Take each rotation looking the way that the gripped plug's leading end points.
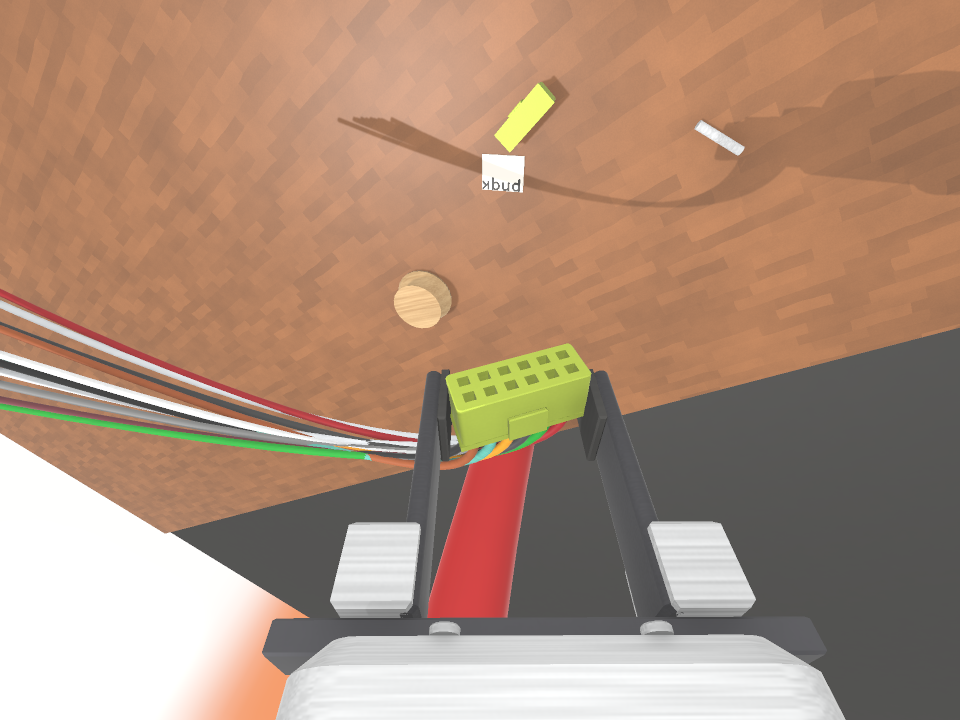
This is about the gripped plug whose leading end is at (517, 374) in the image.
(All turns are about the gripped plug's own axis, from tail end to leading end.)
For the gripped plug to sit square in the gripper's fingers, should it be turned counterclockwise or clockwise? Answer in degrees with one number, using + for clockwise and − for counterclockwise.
-16.8

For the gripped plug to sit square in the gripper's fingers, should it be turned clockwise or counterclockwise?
counterclockwise
